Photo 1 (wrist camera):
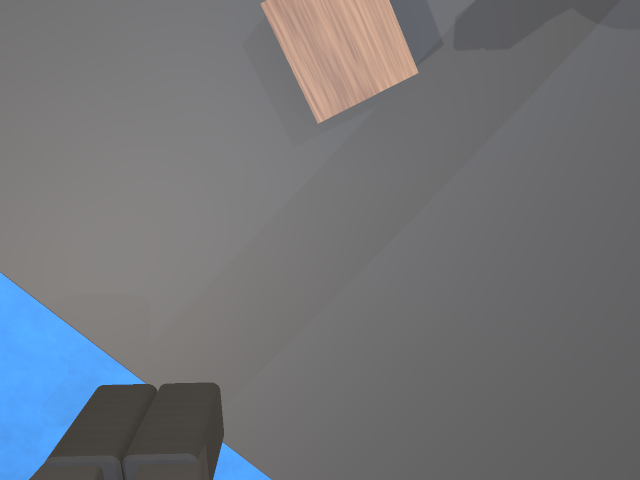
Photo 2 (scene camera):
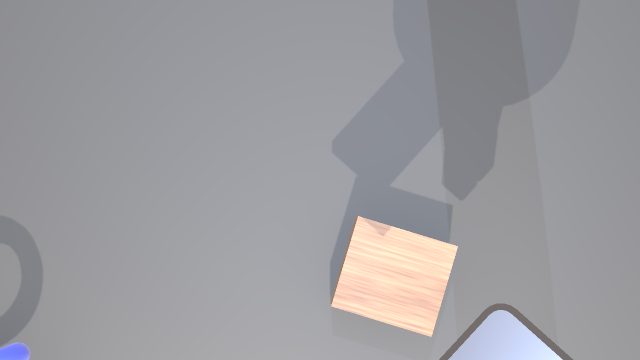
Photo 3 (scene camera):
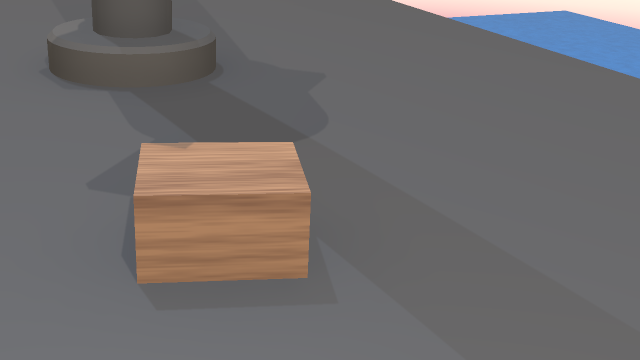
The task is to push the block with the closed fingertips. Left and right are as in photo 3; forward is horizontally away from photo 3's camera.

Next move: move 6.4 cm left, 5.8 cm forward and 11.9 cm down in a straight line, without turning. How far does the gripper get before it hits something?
All the way
